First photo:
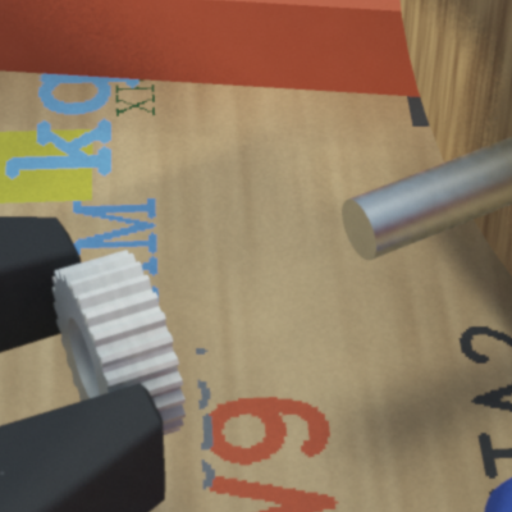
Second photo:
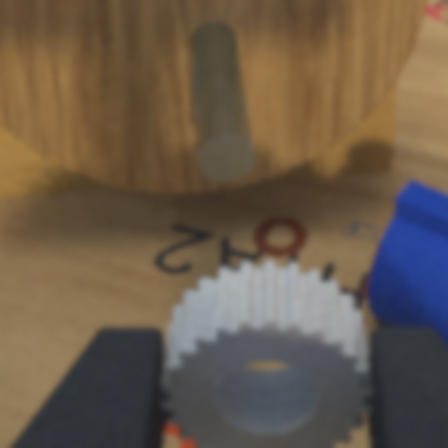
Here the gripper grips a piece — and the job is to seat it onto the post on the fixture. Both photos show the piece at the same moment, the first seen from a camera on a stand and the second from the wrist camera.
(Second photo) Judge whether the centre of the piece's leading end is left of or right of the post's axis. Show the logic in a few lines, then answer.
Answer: Leading end at (266, 335), post at (226, 158)
Gap along the axis ≈ 32.5 mm
Pushed straight on, it lands at (244, 169)
Its miss has a component of 16.5 px right
Scale that way ≈ 6.57 px/mm
Offset = 16.5 / 6.57 = 2.5 mm
Answer: Right

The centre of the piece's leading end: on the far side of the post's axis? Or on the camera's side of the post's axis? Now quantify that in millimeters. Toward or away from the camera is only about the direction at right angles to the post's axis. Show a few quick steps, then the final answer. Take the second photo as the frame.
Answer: The second photo: leading end at (266, 335), post at (226, 158)
The first photo: leading end at (150, 340), post at (358, 229)
Let g be the gap along the axis, d the offset away from the second photo's camera, and s the offset to the right in the second photo
s ≈ 2.5 mm
In the second photo it looks 21.4 mm out along the axis: 0.6 g + 0.8 d - 0.01 s = 21.4
In the first photo it looks 29.6 mm out along the axis: 0.91 g + 0.29 d - 0.29 s = 29.6
Solving: g = 32.6 mm, d = 2.3 mm
Answer: Far side, 2.3 mm

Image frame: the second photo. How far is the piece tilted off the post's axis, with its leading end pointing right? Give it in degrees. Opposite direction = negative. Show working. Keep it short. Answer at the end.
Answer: Leading end at (266, 335)
10 mm back along its center line: (266, 407)
If it were straight, that would be at (276, 406)
The difference has a component of 9.6 px left
At about 9.01 px/mm, that's 9.6 / 9.01 = 1.1 mm
Its tail end leans asin(1.1 / 10) = 6° that way, so its leading end points right
Answer: 6
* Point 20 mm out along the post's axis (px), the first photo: (227, 281)
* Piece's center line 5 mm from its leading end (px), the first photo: (113, 352)
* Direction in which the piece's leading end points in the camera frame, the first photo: [0.91, -0.27, 0.32]
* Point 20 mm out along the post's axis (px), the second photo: (236, 250)
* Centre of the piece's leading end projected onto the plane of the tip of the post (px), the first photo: (368, 254)
